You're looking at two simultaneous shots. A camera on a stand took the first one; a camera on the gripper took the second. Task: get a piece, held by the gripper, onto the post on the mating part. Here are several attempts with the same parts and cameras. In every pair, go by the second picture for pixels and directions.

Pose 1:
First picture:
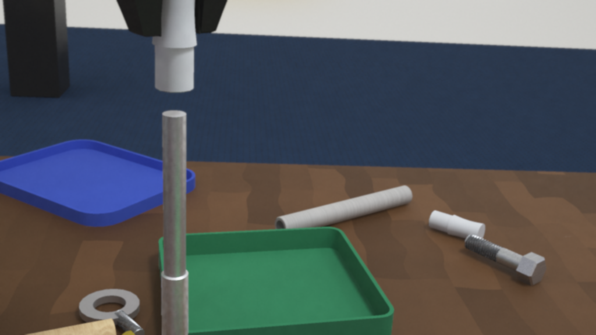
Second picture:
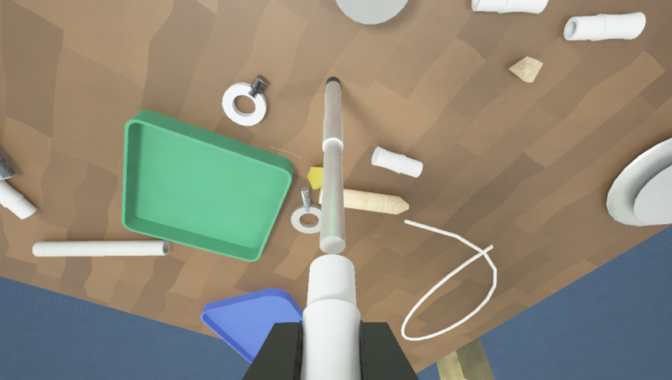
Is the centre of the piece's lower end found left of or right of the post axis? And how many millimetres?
left, 0.1 mm

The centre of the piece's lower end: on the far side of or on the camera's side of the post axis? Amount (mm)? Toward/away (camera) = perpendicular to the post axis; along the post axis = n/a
0.0 mm
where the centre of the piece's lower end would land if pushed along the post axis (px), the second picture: (332, 245)

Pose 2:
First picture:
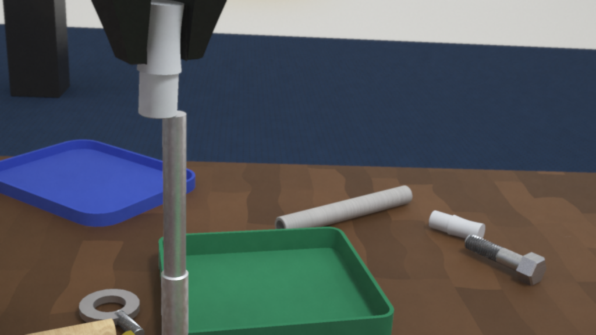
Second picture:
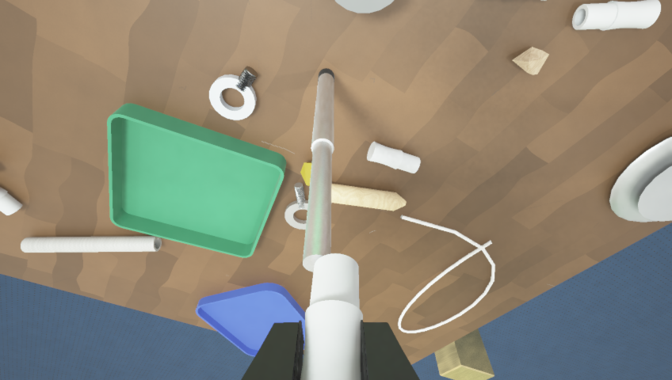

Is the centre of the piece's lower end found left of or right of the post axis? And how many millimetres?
right, 6.2 mm

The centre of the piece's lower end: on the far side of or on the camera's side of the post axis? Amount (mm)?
far side, 1.0 mm
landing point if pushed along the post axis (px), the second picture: (336, 266)

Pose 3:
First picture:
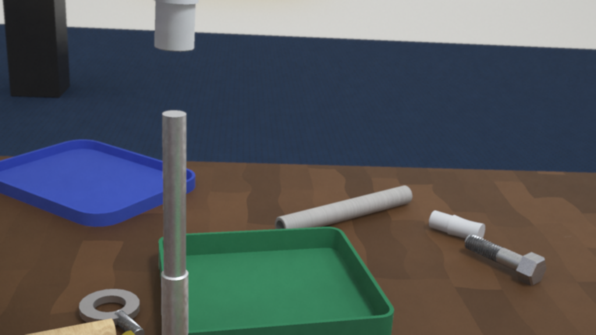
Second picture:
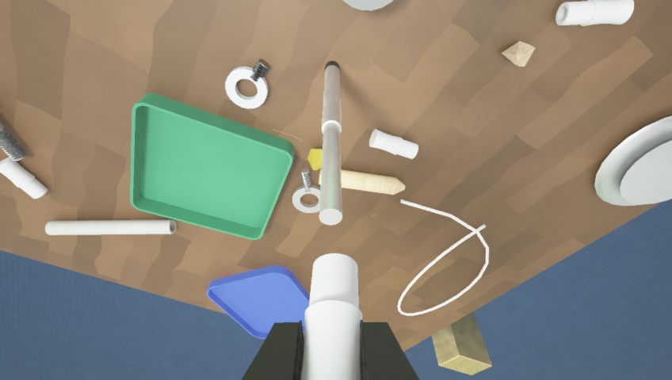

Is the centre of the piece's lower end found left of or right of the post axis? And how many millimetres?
right, 1.7 mm

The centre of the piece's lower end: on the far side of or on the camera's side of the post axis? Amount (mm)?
camera's side, 3.5 mm
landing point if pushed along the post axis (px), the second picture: (335, 210)

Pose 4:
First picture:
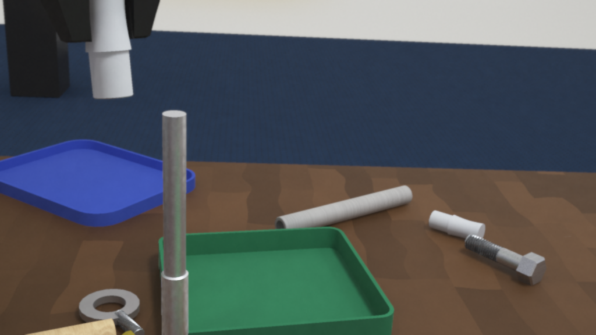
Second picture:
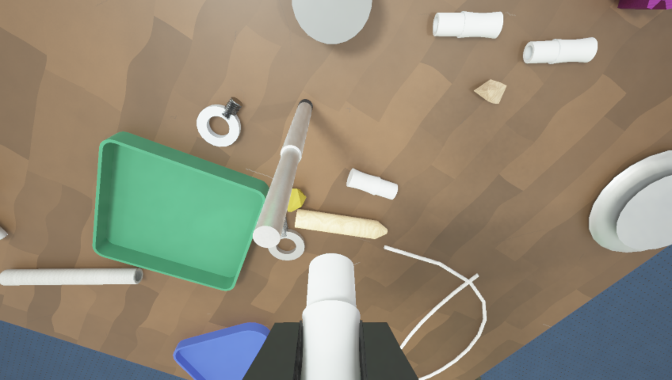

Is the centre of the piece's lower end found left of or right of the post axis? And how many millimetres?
right, 21.9 mm

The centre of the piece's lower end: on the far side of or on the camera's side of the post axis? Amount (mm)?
far side, 2.4 mm
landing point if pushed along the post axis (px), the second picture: (331, 251)

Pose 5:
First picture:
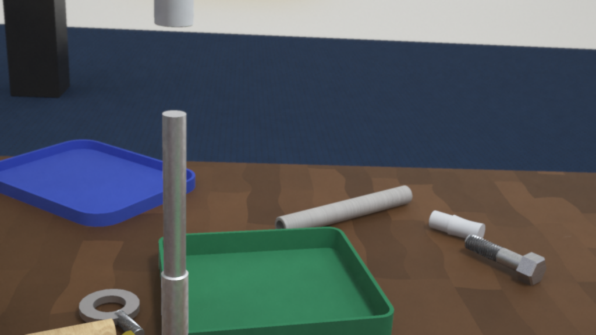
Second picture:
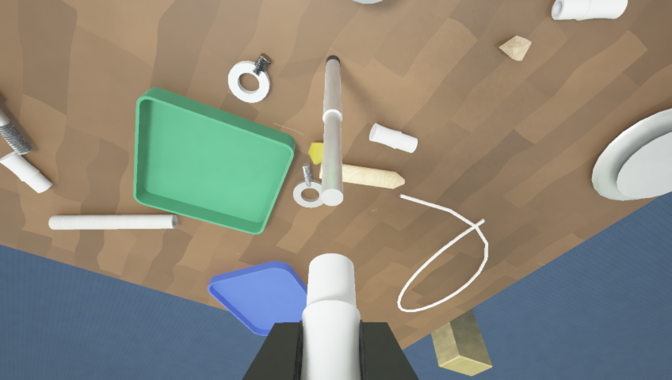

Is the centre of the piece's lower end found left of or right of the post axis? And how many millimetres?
0.0 mm

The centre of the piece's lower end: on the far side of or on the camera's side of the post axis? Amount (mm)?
0.0 mm
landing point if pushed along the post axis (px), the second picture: (332, 197)

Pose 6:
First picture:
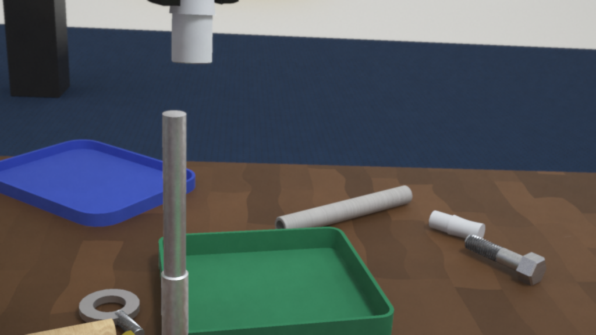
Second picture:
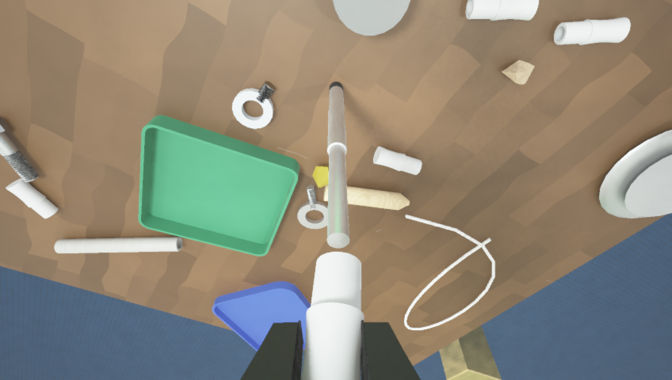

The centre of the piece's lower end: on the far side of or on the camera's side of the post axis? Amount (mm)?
camera's side, 13.5 mm
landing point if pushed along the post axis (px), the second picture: (338, 215)
